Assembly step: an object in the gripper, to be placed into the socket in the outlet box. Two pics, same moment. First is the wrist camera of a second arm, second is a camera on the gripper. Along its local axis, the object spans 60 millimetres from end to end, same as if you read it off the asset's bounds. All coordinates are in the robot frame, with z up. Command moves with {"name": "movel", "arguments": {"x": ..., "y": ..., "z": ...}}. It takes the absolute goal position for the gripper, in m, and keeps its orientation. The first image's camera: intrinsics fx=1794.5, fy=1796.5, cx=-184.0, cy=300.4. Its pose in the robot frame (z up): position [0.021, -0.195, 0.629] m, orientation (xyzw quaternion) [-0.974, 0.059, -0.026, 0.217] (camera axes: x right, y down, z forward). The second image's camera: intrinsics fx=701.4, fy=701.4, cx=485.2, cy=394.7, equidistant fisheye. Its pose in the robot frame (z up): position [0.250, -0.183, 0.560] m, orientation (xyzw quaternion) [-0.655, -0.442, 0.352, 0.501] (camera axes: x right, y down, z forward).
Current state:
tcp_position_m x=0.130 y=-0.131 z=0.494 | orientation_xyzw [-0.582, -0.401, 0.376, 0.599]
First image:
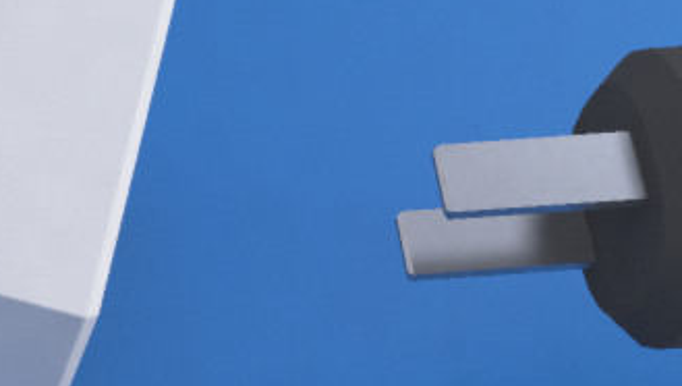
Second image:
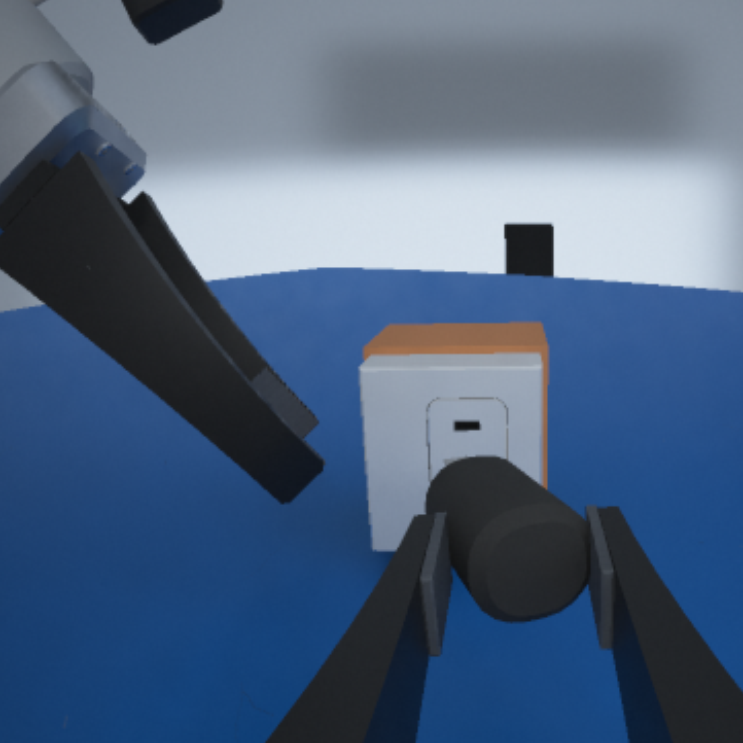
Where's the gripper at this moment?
x=0.130 y=-0.131 z=0.494
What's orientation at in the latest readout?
[-0.582, -0.401, 0.376, 0.599]
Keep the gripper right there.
{"name": "movel", "arguments": {"x": 0.130, "y": -0.131, "z": 0.494}}
